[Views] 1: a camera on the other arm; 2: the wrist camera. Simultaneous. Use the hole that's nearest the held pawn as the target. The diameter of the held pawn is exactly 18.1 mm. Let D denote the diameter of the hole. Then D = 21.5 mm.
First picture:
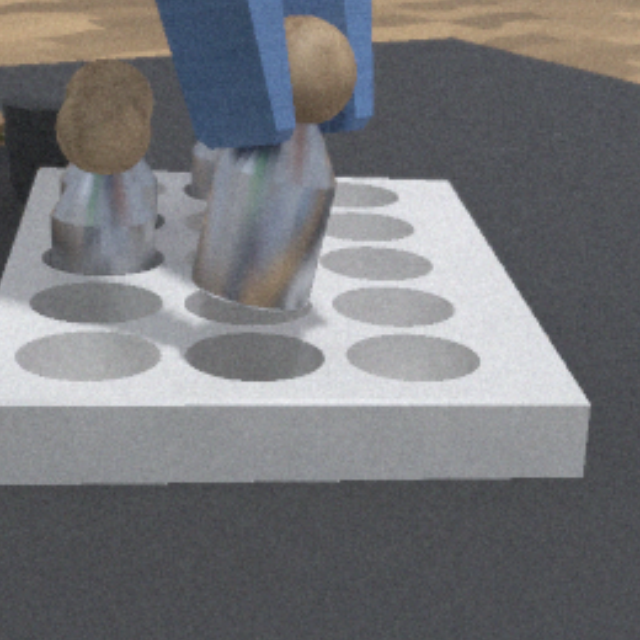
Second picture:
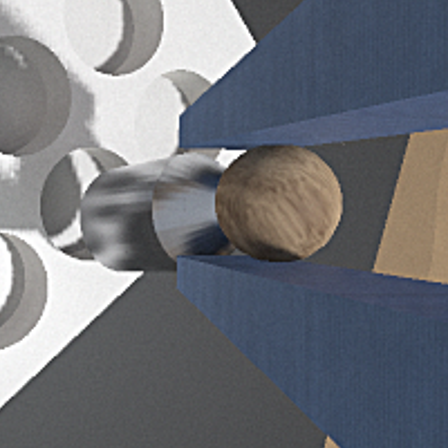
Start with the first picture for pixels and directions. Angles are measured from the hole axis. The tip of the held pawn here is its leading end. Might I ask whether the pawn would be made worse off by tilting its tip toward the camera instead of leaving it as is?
Yes
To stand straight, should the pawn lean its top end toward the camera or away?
toward
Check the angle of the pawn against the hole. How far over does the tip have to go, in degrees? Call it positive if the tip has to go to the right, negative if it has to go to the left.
+11°
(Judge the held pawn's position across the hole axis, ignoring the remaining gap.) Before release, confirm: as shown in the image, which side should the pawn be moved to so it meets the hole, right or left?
Right
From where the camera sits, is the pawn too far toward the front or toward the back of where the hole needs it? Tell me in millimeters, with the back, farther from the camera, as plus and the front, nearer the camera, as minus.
-2 mm
